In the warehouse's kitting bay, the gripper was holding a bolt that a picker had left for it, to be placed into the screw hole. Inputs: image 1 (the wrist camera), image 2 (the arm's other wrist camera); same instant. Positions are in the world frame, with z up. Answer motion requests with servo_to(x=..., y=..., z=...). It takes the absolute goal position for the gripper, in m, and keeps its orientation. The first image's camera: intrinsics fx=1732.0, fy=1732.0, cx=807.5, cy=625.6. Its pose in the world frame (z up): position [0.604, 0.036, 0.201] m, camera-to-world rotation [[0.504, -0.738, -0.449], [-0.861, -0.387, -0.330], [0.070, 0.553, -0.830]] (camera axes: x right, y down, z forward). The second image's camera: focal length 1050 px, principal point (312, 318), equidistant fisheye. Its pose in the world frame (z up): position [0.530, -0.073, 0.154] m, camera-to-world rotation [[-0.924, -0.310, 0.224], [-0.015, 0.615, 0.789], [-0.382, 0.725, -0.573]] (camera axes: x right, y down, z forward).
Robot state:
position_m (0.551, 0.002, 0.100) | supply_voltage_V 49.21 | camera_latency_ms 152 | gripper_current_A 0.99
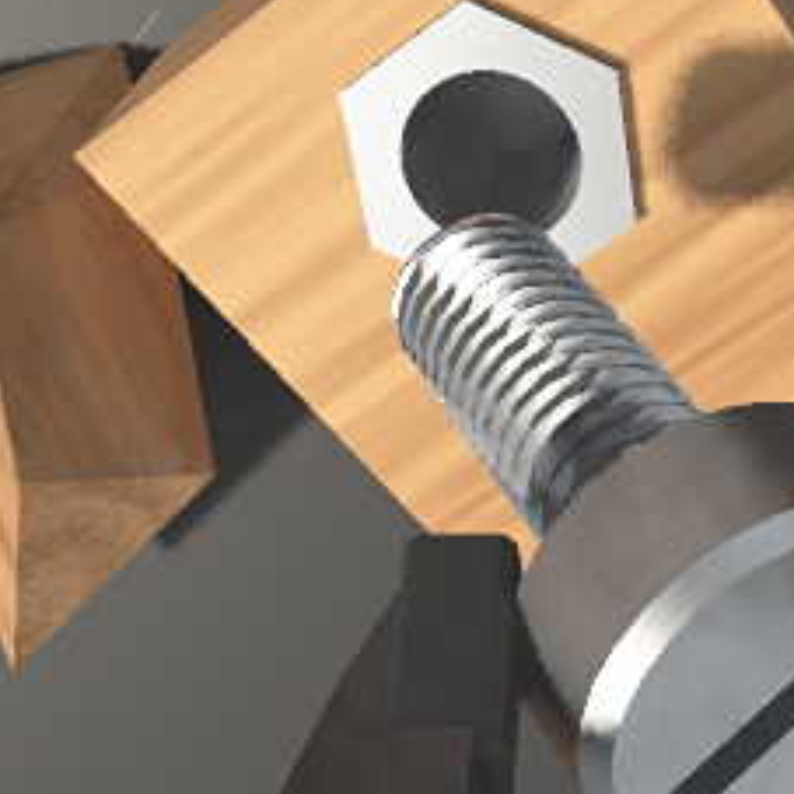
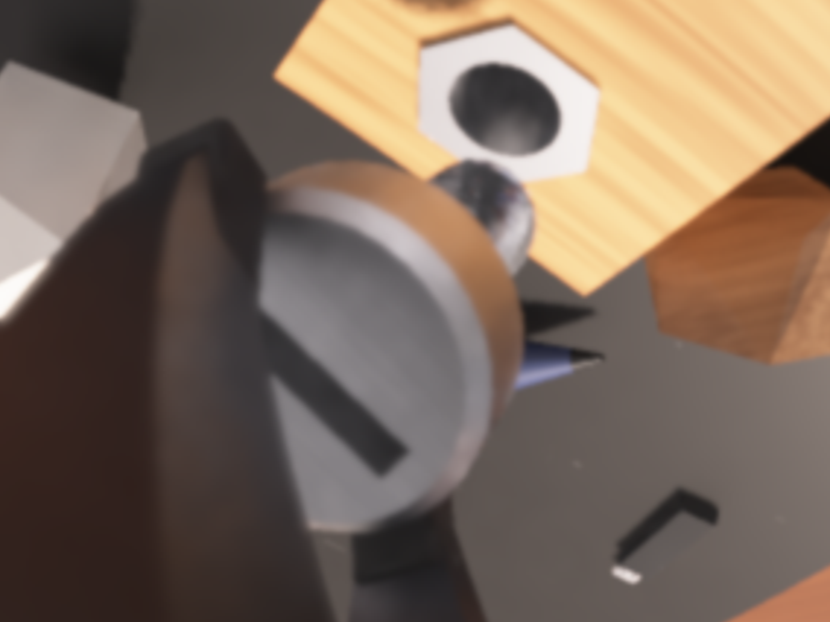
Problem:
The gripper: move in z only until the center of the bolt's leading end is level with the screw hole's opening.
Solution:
servo_to(x=0.551, y=0.002, z=0.076)

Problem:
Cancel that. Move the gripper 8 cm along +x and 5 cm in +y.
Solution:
servo_to(x=0.631, y=0.052, z=0.100)
